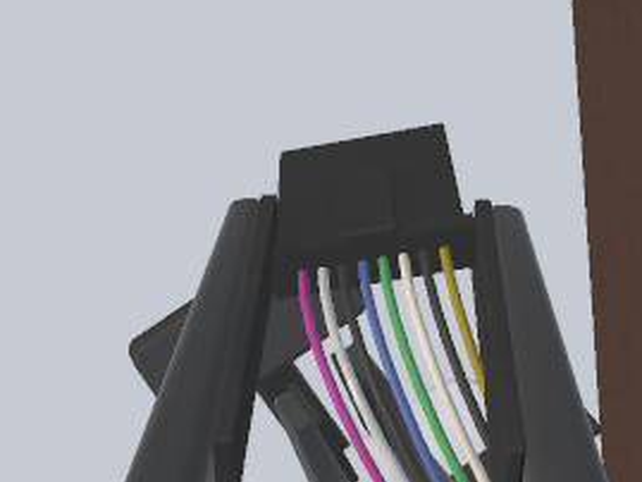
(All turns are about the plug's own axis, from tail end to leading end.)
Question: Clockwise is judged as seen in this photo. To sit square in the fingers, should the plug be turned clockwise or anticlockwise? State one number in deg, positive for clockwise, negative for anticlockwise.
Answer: 11.1
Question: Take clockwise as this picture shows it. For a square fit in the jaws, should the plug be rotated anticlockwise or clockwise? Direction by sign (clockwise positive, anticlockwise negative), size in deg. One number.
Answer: 11.1
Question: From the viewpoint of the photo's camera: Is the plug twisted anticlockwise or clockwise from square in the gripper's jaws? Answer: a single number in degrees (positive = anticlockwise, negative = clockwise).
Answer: 11.1
